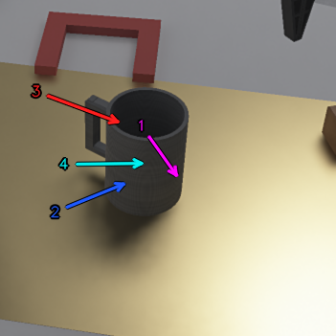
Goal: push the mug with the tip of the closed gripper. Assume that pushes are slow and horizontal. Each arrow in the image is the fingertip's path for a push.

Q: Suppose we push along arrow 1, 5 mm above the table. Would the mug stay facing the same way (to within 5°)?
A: No
